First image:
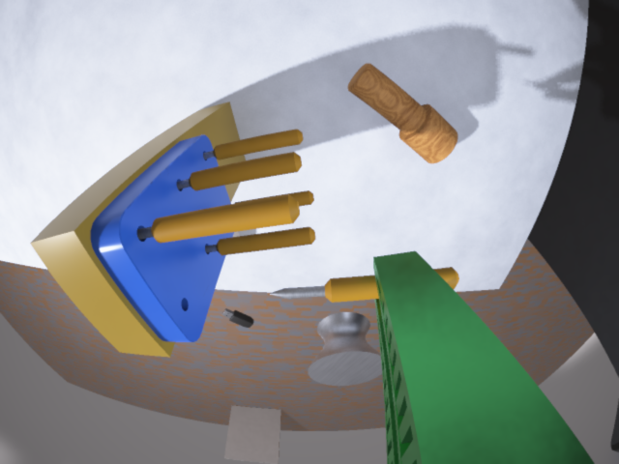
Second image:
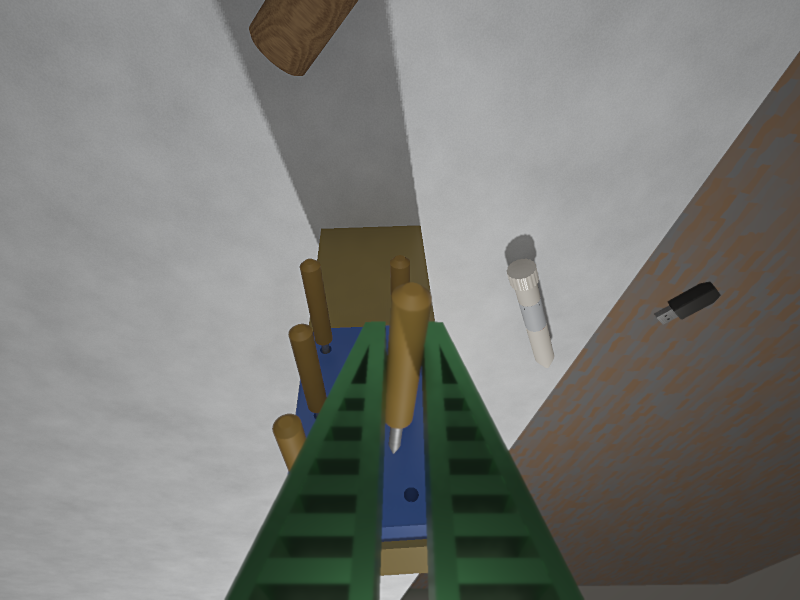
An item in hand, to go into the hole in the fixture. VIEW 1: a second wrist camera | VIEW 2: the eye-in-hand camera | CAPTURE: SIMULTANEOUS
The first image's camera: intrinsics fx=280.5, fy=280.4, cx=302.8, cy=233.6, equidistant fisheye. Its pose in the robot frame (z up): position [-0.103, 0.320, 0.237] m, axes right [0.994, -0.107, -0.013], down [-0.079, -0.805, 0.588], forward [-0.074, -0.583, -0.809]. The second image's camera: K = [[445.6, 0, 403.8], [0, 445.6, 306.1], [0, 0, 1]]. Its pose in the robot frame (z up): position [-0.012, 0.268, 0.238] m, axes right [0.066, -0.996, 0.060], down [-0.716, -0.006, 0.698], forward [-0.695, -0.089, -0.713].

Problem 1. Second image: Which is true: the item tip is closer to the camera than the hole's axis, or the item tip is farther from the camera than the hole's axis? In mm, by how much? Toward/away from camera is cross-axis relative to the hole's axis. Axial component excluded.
2.8 mm closer

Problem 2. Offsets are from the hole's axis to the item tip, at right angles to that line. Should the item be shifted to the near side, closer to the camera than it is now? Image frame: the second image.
No

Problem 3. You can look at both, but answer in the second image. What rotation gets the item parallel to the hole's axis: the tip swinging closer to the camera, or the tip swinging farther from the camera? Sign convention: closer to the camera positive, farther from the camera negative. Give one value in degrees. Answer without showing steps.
0

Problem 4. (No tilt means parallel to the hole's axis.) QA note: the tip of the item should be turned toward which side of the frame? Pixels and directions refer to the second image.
Right

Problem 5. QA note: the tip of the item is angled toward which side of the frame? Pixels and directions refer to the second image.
Left

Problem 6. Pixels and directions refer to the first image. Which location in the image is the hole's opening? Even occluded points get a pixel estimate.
[184, 304]

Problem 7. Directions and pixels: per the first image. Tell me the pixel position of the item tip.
[270, 293]

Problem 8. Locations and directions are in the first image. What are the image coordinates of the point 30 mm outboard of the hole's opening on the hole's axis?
[266, 299]

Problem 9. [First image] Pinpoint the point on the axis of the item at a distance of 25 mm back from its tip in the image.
[355, 288]

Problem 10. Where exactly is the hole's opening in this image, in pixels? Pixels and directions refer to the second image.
[411, 494]

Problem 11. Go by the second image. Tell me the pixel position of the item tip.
[393, 452]

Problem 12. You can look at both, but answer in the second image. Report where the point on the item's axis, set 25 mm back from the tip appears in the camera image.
[400, 397]

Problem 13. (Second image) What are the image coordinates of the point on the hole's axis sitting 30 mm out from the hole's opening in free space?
[412, 447]

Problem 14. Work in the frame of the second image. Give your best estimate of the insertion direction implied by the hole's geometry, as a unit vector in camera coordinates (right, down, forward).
[0.00, 0.71, 0.70]

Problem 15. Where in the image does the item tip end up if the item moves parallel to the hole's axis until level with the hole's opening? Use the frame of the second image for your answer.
[395, 503]

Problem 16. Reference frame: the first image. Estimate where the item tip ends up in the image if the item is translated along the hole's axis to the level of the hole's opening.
[175, 300]

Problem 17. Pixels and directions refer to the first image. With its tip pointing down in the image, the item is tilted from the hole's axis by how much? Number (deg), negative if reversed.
-3
